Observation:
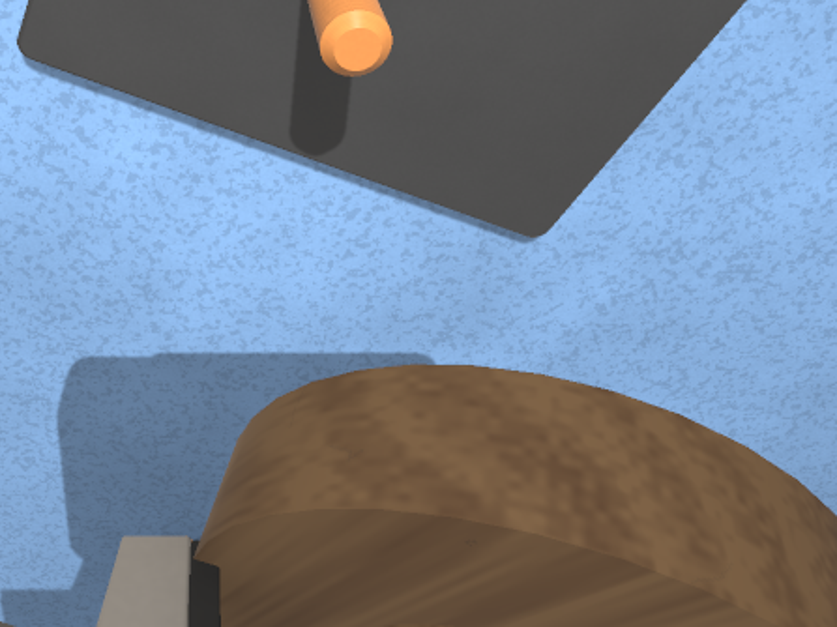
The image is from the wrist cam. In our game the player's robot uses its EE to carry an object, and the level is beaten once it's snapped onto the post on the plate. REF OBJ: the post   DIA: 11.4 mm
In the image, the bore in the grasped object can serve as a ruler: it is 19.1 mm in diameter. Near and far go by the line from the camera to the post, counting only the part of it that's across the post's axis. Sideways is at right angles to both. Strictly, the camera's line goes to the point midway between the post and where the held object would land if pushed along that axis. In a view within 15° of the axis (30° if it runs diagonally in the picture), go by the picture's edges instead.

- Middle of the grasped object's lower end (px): (506, 552)
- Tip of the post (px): (357, 49)
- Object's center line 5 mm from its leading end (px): (501, 620)
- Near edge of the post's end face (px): (351, 29)
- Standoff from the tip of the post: 78.0 mm
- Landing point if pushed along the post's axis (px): (354, 70)
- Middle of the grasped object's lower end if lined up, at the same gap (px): (518, 526)
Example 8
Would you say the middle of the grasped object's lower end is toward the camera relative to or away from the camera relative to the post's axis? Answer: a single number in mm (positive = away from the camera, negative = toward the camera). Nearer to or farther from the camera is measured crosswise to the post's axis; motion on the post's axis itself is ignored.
3.3
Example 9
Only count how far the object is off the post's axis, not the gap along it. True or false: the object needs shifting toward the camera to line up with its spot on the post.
True
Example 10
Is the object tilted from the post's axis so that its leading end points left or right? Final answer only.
Right
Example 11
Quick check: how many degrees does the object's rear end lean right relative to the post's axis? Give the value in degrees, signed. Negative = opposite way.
-20
